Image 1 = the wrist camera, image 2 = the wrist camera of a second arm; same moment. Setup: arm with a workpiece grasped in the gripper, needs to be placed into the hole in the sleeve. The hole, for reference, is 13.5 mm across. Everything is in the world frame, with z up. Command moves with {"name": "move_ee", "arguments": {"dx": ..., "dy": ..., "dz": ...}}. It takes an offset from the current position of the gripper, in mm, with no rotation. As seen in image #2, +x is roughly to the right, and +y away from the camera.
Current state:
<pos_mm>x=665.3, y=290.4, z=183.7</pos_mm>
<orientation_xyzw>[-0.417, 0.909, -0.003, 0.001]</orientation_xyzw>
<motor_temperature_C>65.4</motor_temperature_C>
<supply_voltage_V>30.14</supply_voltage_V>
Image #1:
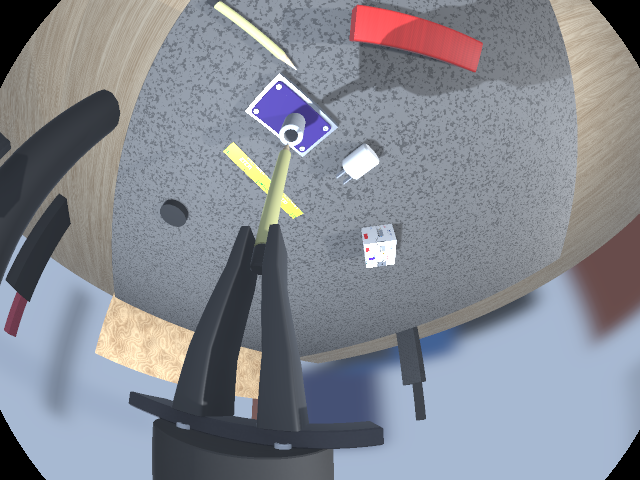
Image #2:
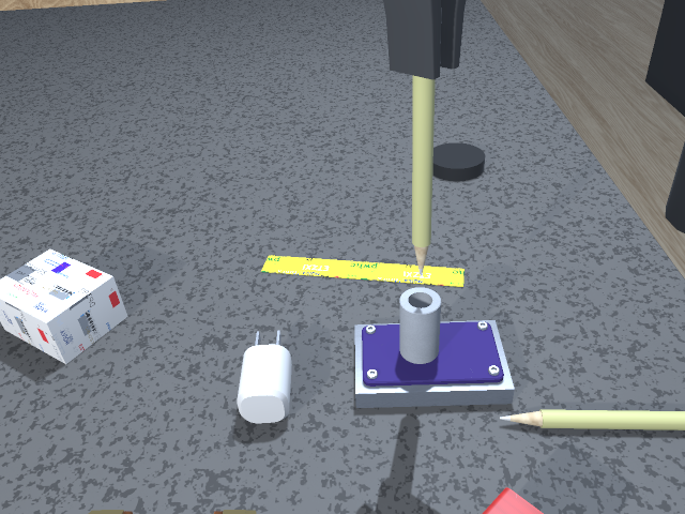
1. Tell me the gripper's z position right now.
183.7

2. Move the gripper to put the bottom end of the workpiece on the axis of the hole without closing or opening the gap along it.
{"name": "move_ee", "arguments": {"dx": -0.1, "dy": -0.9, "dz": 0.0}}
